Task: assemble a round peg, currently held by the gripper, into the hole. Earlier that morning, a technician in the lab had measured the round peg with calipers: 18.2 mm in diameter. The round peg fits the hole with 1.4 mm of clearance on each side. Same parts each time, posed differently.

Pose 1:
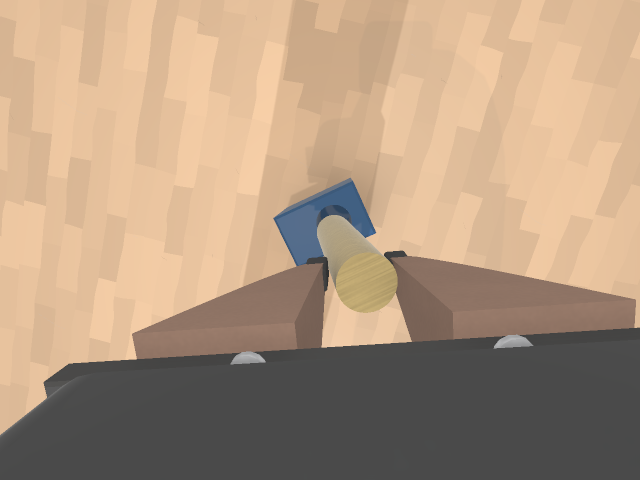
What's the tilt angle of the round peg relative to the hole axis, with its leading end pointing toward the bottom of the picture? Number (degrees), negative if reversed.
0
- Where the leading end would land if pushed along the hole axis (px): (334, 224)

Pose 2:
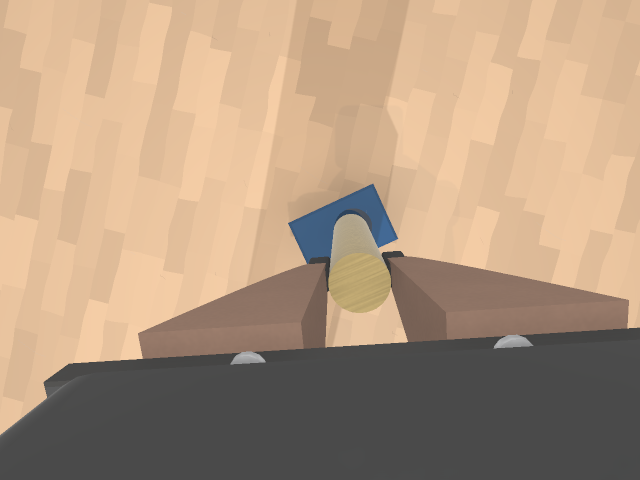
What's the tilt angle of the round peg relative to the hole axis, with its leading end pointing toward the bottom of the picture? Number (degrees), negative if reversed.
-7
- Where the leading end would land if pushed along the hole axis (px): (349, 230)

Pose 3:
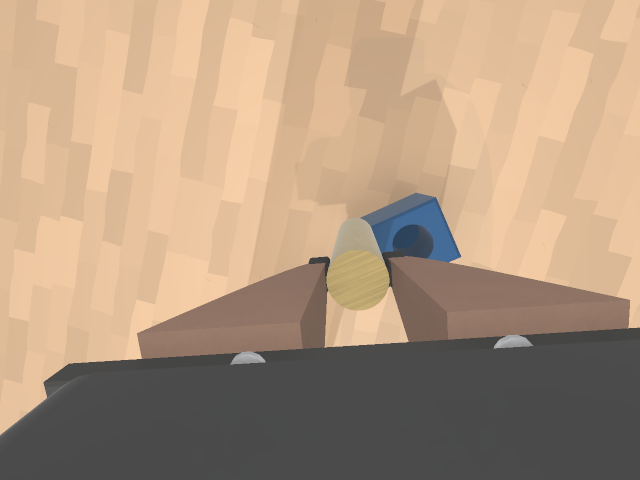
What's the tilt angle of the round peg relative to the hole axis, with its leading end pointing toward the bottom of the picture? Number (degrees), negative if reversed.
0
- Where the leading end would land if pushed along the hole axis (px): (355, 234)

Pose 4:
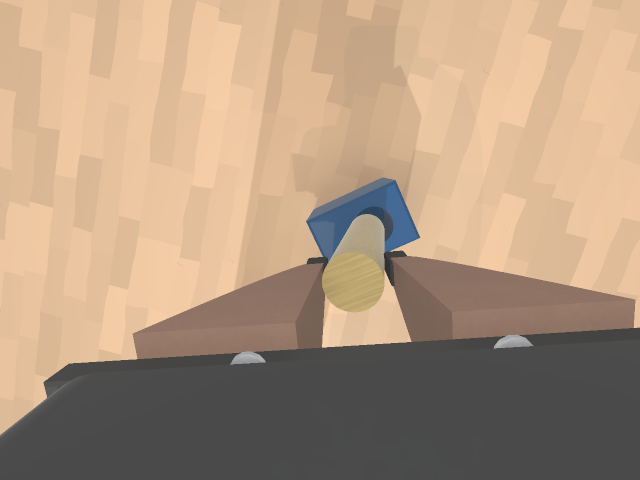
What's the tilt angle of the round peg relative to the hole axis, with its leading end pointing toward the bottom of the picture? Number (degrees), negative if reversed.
0
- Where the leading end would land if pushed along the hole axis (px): (366, 229)

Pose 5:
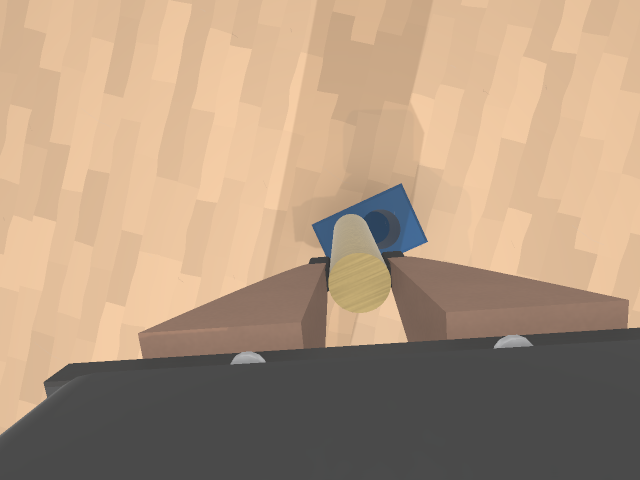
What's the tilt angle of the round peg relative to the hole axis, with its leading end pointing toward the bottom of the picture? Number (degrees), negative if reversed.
-8
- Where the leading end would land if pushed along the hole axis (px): (350, 231)

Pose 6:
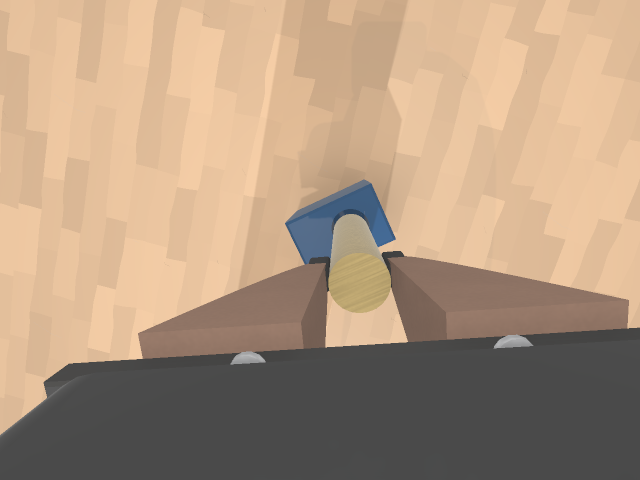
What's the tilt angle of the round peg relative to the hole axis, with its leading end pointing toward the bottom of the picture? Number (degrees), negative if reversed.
0
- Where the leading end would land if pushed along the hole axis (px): (350, 228)

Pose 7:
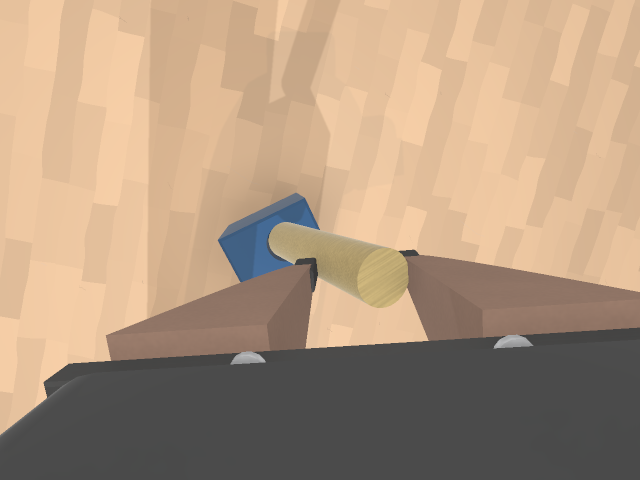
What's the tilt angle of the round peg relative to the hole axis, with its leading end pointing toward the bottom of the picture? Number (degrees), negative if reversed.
2
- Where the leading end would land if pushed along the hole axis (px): (284, 235)

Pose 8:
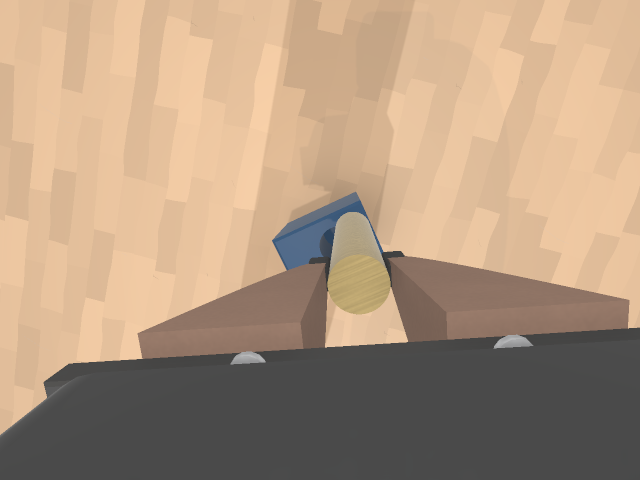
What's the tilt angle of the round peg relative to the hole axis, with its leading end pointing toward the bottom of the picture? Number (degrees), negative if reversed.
-1
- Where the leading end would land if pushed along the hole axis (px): (352, 227)
